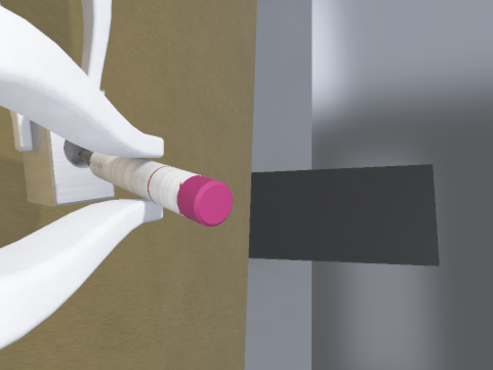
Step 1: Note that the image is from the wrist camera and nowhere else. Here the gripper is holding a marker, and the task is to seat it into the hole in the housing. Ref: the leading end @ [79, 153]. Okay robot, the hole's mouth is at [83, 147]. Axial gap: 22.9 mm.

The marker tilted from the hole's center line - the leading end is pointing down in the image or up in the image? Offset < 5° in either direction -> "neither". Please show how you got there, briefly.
Leading end at [79, 153]
50 mm back along its center line: [124, 170]
If it were straight, that would be at [125, 148]
The difference has a component of 22.0 px down in the image
At about 2.68 px/mm, that's 22.0 / 2.68 = 8.2 mm
Its rear end leans asin(8.2 / 50) = 9° that way, so its leading end points up in the image
Final answer: Up
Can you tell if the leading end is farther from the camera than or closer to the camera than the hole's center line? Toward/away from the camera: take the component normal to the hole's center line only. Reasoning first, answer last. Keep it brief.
Leading end at [79, 153], hole at [83, 147]
Gap along the axis ≈ 22.9 mm
Pushed straight in, it lands at [63, 155]
Its miss has a component of 21.1 px closer to the camera
Scale that way ≈ 1.89 px/mm
Offset = 21.1 / 1.89 = 11.2 mm
Final answer: Closer
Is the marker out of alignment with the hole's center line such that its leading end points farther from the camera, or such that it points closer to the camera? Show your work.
Leading end at [79, 153]
50 mm back along its center line: [124, 170]
If it were straight, that would be at [125, 148]
The difference has a component of 3.4 px closer to the camera
At about 2.43 px/mm, that's 3.4 / 2.43 = 1.4 mm
Its rear end leans asin(1.4 / 50) = 2° that way, so its leading end points farther from the camera
Final answer: Farther
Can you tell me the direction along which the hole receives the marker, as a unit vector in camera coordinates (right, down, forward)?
[-0.49, 0.03, 0.87]
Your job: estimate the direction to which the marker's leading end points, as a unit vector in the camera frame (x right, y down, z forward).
[-0.48, -0.13, 0.86]
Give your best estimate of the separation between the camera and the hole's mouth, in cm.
25.7 cm
